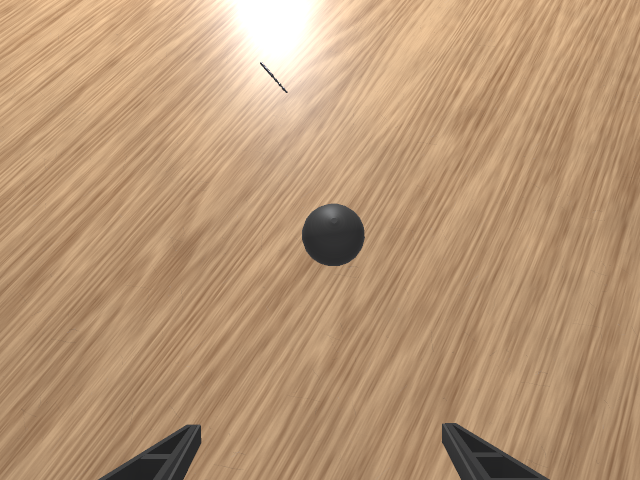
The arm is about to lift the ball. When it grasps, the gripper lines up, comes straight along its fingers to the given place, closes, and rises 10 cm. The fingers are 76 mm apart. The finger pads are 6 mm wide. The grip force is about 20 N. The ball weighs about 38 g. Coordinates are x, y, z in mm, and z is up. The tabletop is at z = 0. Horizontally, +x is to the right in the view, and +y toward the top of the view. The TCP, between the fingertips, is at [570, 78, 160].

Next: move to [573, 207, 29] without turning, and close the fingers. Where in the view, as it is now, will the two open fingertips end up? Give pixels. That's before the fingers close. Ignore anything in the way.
[276, 237] and [373, 236]

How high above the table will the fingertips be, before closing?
29 mm

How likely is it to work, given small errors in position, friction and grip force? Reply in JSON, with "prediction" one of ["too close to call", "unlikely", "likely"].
{"prediction": "likely"}

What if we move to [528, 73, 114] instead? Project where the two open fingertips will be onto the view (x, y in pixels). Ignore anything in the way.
[132, 440] and [311, 439]

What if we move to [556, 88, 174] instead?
[143, 398] and [403, 397]
